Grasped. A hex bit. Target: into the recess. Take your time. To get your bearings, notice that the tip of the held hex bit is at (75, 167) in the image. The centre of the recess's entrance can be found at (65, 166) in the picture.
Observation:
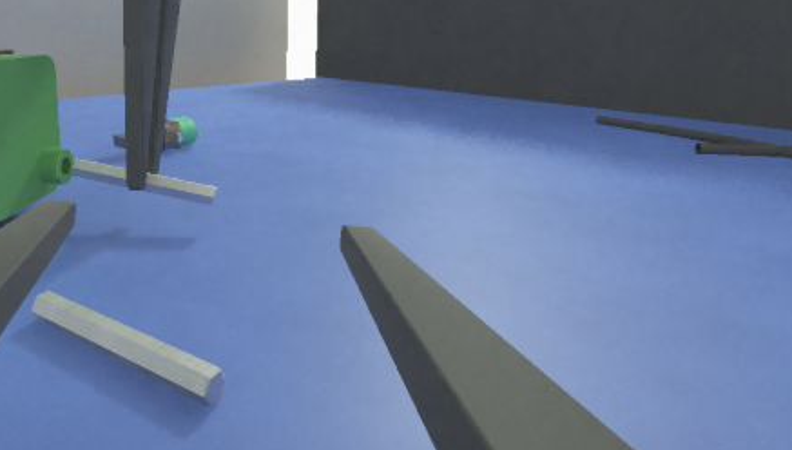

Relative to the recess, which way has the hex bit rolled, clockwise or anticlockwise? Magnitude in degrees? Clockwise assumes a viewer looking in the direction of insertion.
Hard to tell from this view: probably between 50 deg clockwise and 6 deg clockwise. A closer look or another angle would help.

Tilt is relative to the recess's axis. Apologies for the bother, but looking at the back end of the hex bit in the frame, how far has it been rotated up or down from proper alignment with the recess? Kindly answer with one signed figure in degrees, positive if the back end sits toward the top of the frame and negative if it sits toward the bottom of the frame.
-8°
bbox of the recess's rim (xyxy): [60, 156, 70, 176]
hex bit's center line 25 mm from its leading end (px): (125, 177)
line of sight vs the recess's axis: 61 deg
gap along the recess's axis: 4 mm
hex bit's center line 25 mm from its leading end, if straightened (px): (125, 170)
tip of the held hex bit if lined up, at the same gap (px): (73, 167)
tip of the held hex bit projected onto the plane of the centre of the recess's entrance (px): (68, 166)
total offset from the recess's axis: 2 mm
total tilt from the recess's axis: 8 deg
